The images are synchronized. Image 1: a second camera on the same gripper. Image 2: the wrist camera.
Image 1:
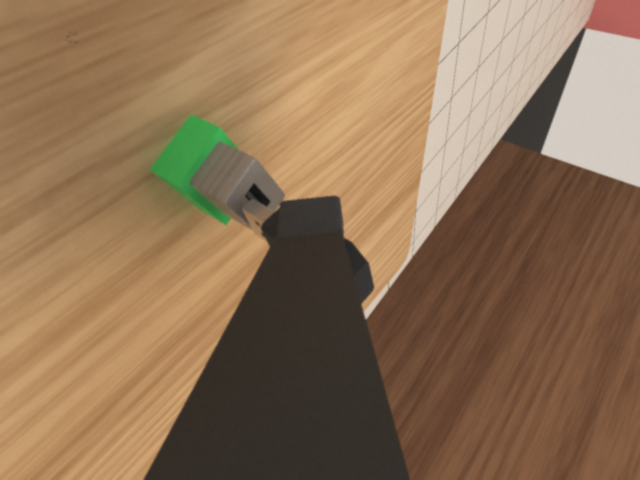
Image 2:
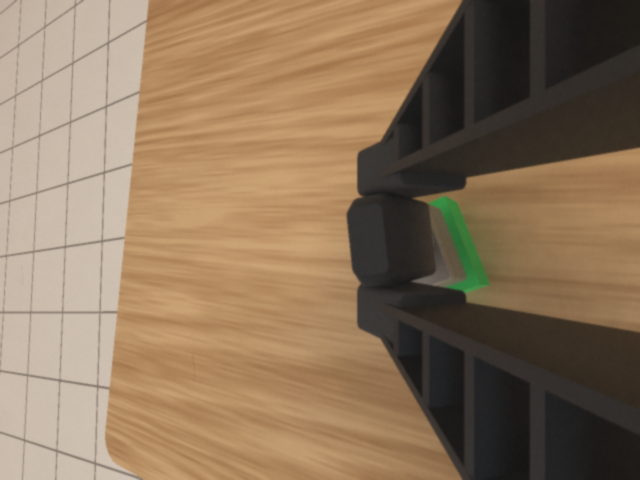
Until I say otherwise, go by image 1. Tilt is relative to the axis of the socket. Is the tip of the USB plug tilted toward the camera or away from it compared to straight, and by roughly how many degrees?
Away from the camera, 7°
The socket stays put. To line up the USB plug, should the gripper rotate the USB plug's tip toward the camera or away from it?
Rotate the tip 7° toward the camera.
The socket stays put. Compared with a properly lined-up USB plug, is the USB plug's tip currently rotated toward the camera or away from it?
The tip is rotated 7° away from the camera.
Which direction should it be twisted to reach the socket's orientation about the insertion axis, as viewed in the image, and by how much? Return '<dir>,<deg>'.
counterclockwise,16
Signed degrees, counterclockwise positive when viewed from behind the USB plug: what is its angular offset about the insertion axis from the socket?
-16
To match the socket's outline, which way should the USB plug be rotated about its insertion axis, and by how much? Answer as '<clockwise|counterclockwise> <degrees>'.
counterclockwise 16
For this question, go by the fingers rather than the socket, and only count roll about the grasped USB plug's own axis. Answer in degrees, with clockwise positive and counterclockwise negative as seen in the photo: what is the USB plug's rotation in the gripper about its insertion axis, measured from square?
-7°
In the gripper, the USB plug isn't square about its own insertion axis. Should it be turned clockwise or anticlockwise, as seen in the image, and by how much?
clockwise, 7°
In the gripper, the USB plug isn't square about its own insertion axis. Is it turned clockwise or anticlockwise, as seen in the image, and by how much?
anticlockwise, 7°
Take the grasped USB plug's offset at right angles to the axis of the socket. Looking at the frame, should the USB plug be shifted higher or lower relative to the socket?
Higher
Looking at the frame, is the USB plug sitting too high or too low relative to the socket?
Too low
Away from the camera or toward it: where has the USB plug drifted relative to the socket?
Toward it
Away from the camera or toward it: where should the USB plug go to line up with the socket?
Away from it
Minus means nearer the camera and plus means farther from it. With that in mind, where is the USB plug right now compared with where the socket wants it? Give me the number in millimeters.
-0.8 mm
